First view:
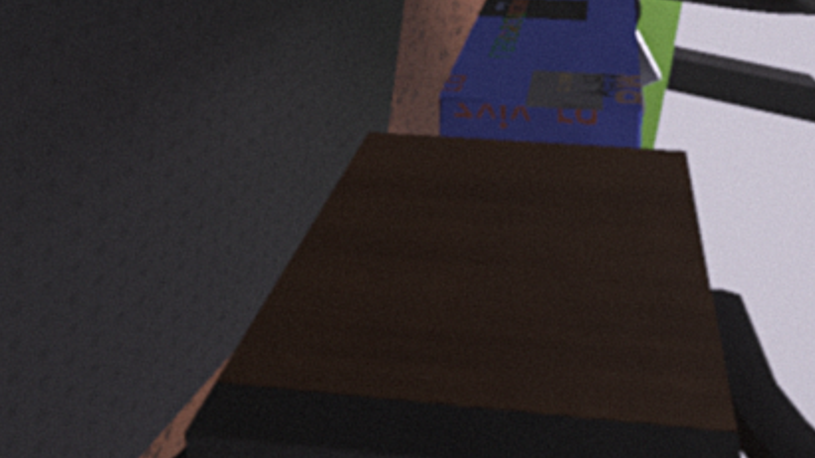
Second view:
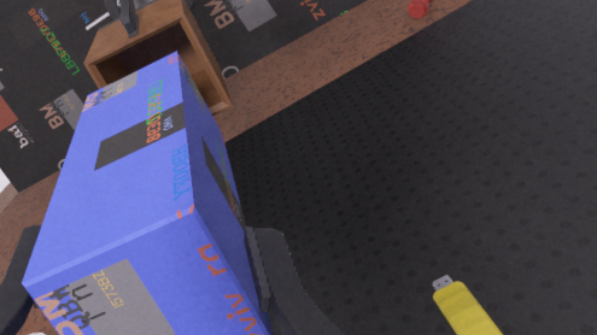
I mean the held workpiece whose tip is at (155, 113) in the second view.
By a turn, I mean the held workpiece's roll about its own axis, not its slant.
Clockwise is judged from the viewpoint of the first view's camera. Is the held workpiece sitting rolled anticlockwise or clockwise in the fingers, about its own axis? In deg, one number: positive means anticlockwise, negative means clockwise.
-28.8
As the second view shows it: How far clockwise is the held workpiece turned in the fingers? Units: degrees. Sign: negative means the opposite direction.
-28.8
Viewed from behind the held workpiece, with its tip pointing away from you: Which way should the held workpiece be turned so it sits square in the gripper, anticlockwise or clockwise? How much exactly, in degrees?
clockwise, 28.8 degrees
